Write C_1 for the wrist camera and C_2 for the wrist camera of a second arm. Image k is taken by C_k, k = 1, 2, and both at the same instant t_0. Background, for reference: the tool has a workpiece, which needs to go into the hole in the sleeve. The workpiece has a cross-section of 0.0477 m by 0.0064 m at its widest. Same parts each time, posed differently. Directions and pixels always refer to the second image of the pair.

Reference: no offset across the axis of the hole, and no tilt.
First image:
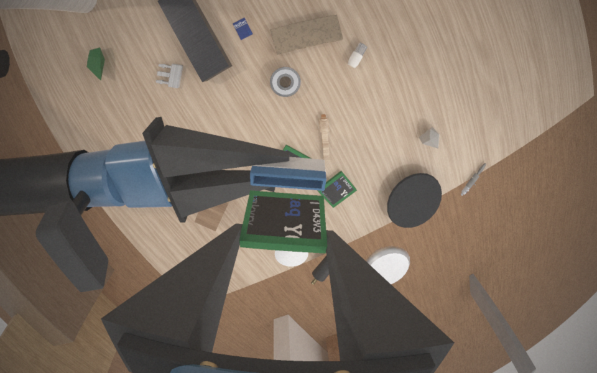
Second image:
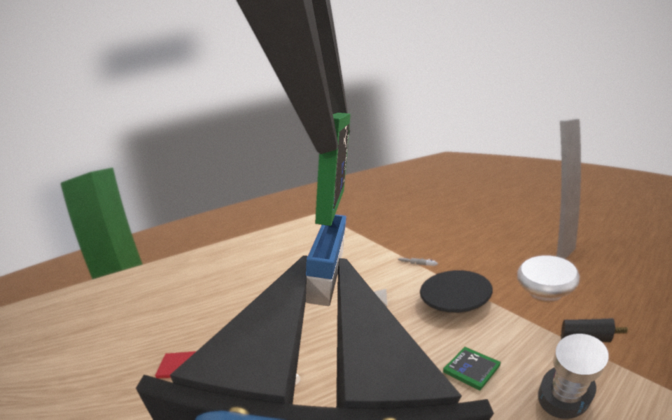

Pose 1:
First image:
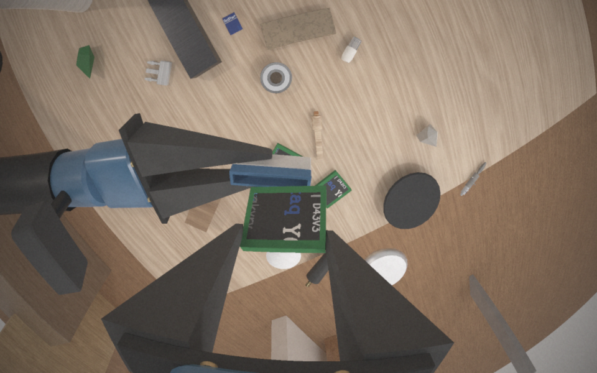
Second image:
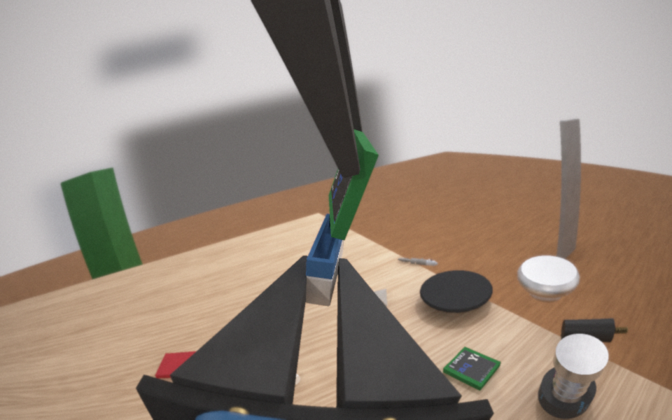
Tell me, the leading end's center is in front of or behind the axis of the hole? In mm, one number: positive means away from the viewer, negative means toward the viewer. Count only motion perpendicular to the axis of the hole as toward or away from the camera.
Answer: 12.0

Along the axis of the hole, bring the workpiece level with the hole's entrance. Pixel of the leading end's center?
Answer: (334, 224)

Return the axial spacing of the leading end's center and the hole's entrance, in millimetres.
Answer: 5.1 mm
